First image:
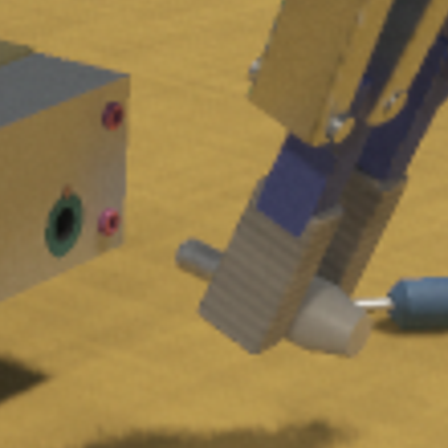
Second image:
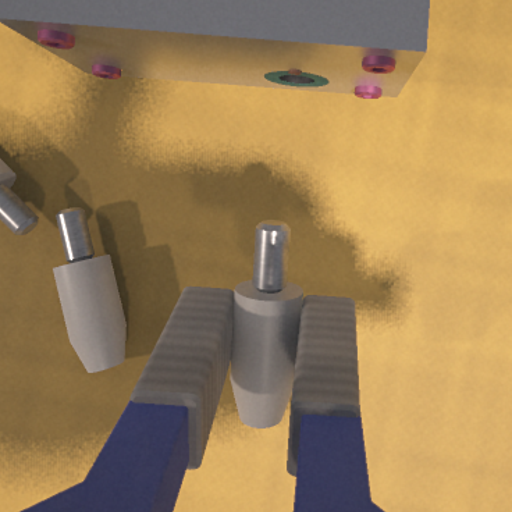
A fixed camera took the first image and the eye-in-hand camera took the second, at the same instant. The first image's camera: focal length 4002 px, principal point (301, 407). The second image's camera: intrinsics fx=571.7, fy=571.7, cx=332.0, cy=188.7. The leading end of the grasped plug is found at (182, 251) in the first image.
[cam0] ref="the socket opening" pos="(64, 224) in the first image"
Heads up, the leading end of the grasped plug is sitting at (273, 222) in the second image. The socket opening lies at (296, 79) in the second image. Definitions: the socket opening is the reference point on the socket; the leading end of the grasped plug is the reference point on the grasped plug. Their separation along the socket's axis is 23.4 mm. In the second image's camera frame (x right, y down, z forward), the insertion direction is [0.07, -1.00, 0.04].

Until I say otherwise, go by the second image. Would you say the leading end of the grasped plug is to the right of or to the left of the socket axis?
left
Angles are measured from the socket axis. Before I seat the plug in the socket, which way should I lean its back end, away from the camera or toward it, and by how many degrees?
Toward the camera, by 11 degrees.
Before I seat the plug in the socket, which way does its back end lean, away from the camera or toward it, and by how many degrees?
Away from the camera, by 11 degrees.
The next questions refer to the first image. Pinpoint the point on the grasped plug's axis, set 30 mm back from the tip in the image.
(343, 328)
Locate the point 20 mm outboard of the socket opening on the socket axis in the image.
(170, 252)
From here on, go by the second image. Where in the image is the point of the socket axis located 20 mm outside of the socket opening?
(287, 202)
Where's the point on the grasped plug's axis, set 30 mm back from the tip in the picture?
(262, 399)
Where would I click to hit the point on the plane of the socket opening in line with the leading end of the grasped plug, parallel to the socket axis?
(285, 76)
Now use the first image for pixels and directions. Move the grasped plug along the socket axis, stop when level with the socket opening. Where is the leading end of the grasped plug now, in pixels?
(58, 218)
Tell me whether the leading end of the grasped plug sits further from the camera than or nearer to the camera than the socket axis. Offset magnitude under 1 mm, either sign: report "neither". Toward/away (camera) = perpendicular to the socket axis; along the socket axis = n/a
nearer
